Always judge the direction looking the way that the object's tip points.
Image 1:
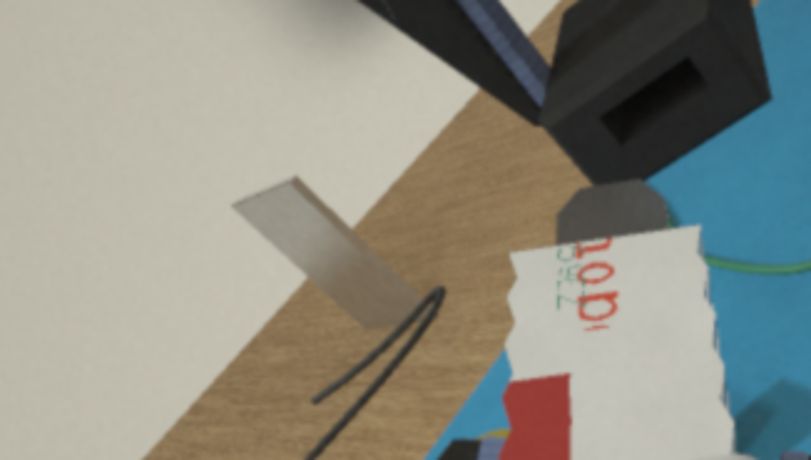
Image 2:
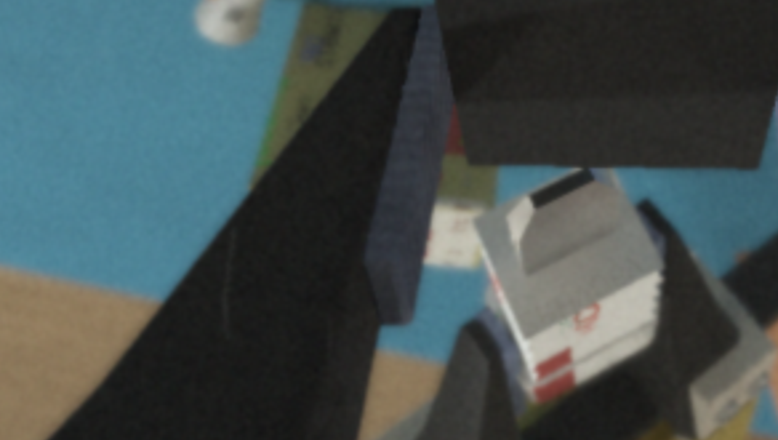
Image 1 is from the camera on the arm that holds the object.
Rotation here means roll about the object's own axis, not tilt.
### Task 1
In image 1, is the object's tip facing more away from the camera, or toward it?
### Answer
away
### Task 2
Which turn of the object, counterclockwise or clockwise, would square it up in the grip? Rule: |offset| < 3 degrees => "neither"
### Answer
clockwise
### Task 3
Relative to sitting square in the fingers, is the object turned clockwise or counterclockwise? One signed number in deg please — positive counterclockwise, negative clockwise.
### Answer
10
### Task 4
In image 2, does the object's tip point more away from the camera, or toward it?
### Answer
toward
